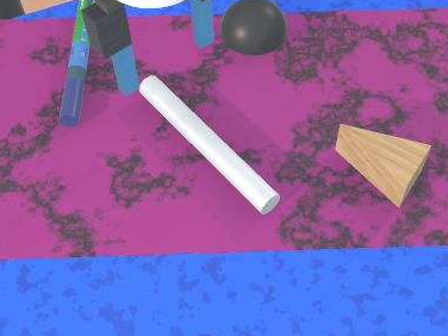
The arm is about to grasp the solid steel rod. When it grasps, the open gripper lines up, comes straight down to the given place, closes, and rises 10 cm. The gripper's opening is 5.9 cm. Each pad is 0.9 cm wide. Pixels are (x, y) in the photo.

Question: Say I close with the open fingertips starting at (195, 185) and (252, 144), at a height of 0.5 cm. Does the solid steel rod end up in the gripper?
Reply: Yes
